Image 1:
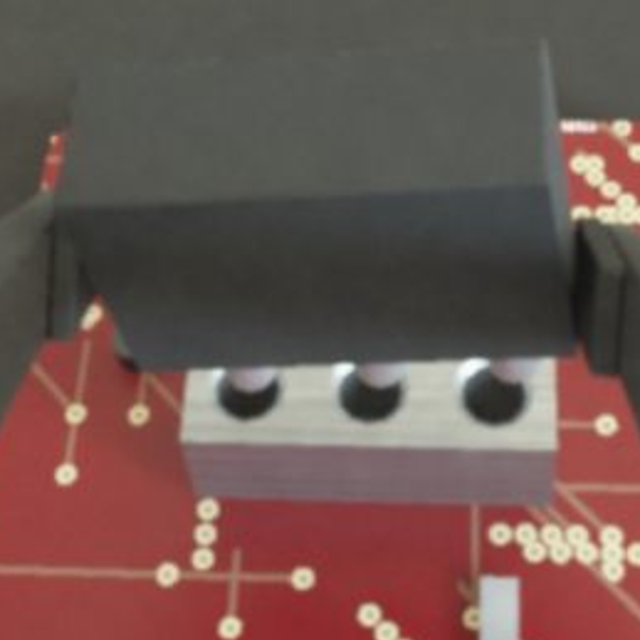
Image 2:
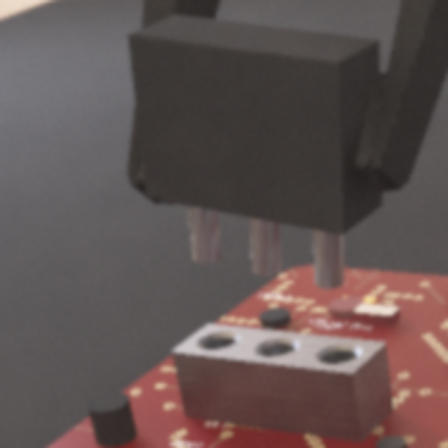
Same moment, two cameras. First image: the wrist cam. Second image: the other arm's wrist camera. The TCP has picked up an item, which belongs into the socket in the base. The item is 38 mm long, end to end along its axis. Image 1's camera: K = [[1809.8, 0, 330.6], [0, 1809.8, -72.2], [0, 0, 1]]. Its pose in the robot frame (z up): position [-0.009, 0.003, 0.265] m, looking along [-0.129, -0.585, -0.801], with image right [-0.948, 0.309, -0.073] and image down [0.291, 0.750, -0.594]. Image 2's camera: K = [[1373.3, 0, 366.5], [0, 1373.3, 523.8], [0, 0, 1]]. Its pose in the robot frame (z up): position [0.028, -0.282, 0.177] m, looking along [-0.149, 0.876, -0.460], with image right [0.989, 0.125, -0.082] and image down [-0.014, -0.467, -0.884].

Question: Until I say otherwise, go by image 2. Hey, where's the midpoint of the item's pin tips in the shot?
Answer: (267, 270)

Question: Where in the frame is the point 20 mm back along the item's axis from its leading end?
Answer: (259, 153)

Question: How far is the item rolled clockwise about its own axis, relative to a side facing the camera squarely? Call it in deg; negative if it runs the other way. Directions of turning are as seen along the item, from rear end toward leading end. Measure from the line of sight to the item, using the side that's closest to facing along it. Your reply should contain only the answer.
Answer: 33

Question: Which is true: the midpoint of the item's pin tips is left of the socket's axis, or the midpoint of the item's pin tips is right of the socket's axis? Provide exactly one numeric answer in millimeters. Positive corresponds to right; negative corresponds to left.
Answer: 0.5

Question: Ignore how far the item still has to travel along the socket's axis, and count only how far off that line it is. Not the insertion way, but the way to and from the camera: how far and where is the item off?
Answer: 4.1 mm too far from the camera

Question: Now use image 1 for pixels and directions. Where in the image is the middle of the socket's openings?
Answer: (369, 388)

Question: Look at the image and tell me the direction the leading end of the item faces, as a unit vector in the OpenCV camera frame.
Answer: [0.18, 0.65, 0.74]

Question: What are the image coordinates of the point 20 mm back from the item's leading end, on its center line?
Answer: (342, 248)

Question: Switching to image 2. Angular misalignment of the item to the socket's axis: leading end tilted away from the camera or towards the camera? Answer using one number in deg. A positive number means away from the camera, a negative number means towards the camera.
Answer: 4

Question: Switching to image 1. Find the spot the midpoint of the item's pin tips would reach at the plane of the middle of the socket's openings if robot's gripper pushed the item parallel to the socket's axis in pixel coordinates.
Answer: (387, 423)

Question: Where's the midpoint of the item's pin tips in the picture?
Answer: (381, 363)

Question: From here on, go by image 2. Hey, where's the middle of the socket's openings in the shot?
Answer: (276, 347)

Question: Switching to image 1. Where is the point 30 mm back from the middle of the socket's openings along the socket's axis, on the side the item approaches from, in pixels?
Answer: (350, 223)

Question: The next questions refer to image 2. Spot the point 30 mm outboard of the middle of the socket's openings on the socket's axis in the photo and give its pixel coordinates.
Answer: (247, 174)

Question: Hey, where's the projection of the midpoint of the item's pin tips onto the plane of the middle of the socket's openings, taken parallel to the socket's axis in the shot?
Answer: (278, 337)

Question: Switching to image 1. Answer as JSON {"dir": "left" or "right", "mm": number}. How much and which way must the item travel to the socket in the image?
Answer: {"dir": "left", "mm": 1.4}

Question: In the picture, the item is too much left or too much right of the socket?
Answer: Too much right
